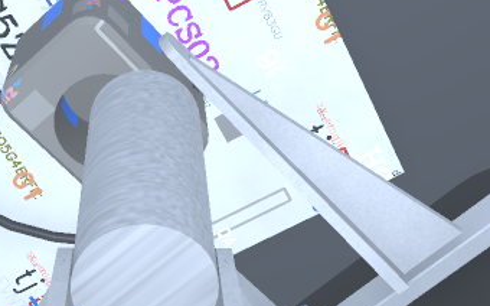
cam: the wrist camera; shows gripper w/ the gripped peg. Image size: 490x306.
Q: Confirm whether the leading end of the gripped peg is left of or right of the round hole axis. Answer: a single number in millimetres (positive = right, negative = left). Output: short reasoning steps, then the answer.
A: Tip at (144, 122), round hole at (106, 123)
Gap along the axis ≈ 10.3 mm
Pushed straight in, it lands at (144, 102)
Its miss has a component of 37.4 px right
Scale that way ≈ 4.45 px/mm
Offset = 37.4 / 4.45 = 8.4 mm
Answer: 8.4
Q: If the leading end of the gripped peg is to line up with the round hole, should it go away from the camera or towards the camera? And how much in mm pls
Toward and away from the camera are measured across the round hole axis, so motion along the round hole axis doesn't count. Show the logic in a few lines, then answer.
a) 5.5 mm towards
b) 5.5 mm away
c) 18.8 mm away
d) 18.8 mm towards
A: Tip at (144, 122), round hole at (106, 123)
Gap along the axis ≈ 10.3 mm
Pushed straight in, it lands at (144, 102)
Its miss has a component of 22.6 px towards the camera
Scale that way ≈ 4.11 px/mm
Offset = 22.6 / 4.11 = 5.5 mm
Answer: b
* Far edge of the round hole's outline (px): (105, 170)
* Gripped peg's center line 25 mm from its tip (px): (144, 175)
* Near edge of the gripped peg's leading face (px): (147, 70)
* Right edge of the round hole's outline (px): (159, 126)
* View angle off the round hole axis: 24 degrees
